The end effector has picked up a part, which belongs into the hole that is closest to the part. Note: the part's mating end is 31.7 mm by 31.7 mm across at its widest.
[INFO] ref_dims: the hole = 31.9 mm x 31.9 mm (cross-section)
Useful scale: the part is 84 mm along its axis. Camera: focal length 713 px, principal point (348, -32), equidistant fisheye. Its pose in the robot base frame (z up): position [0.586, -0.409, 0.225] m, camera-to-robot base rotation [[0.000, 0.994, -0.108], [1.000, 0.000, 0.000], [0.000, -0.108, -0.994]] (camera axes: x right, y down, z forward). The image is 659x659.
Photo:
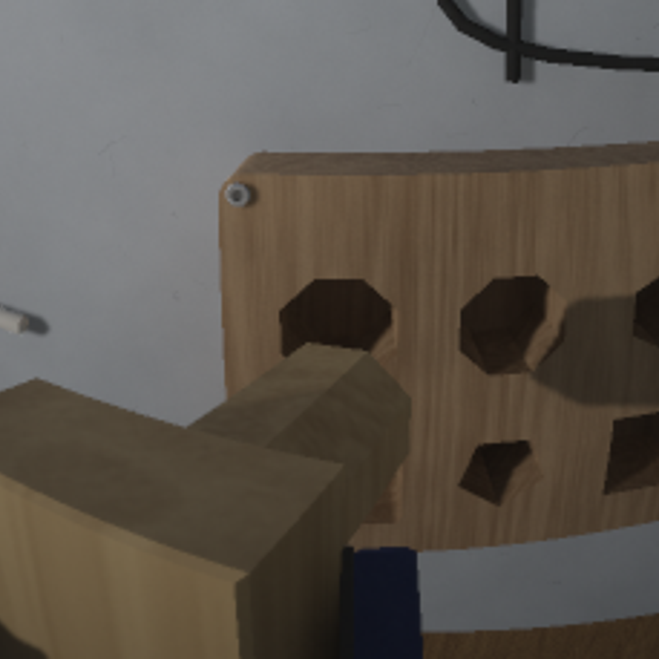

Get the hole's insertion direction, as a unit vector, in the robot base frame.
[0.00, 0.00, -1.00]

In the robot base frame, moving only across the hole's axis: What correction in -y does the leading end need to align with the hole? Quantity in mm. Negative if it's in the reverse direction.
+0.1

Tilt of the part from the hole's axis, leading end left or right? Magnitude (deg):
Right, 21 degrees

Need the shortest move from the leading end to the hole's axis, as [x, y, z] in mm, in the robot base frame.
[1.4, -0.1, 0.0]

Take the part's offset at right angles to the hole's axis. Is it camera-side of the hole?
Yes.

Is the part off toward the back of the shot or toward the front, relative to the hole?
Toward the front

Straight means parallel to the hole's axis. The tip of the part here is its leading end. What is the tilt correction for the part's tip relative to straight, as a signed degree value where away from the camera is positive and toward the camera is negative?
-3°
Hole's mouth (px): (338, 333)
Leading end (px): (336, 414)
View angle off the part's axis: 33 degrees
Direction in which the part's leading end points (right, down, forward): [0.35, 0.17, 0.92]
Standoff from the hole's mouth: 48.8 mm
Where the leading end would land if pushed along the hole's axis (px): (339, 328)
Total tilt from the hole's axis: 21 degrees
